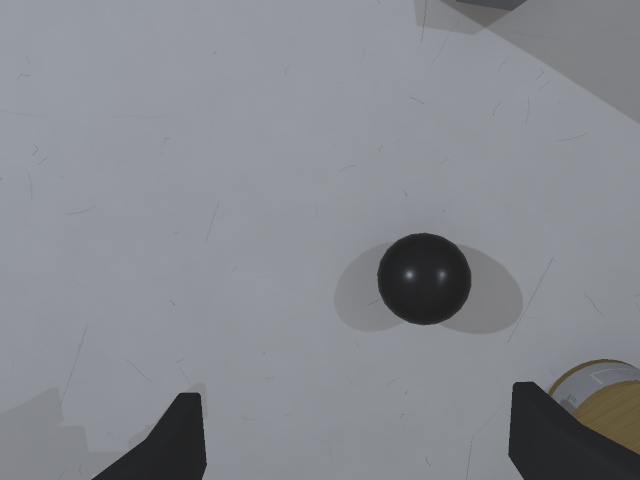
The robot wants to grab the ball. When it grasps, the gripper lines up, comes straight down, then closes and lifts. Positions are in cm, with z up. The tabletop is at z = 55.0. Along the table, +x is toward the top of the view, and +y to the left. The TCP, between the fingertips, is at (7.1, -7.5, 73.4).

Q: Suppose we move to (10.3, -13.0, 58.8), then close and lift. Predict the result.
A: It slips out as the fingers close.

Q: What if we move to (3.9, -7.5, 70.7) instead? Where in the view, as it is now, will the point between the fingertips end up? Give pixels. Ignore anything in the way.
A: (348, 459)

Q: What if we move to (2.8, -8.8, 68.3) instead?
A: (375, 443)

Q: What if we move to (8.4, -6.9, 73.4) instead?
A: (337, 382)

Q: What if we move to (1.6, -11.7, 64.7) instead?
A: (422, 417)
